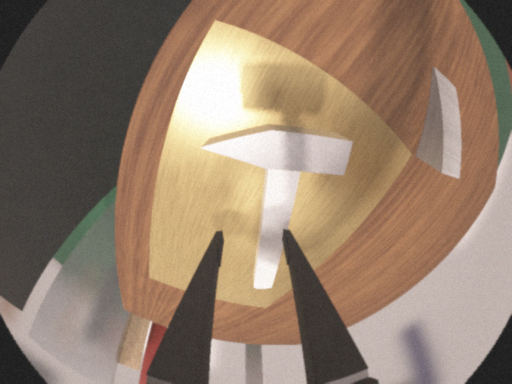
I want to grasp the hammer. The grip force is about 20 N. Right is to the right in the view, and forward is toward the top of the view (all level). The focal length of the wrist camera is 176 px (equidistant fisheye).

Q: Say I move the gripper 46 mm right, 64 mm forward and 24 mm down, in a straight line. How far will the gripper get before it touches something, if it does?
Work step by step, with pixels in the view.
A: Path of the gripper's tip: [253, 235] to [310, 149]
Height above the table: 31 mm to 7 mm
After 59 mm, a finger hits the hammer at [338, 174].
Answer: About 59 mm
